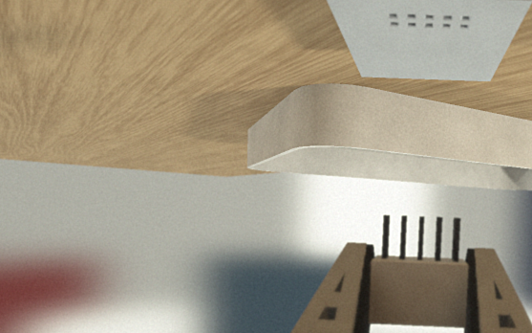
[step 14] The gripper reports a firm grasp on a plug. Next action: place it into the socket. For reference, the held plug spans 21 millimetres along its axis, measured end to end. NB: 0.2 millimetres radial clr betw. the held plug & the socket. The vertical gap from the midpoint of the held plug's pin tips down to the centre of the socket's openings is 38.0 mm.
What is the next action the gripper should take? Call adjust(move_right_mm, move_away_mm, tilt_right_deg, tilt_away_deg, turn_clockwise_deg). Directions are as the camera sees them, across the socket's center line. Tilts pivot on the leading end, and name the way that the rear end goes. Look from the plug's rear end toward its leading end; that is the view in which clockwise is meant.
adjust(0.0, 0.1, 0, 0, 0)
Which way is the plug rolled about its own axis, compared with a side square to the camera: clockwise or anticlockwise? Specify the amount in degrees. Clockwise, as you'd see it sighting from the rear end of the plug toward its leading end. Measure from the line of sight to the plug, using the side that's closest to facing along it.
0°
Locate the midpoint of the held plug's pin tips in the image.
[421, 216]
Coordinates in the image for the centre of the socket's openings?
[429, 21]
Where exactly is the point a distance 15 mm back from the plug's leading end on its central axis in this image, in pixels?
[418, 291]
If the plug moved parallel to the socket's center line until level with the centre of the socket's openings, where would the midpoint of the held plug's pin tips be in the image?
[429, 21]
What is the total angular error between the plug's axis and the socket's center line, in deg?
0
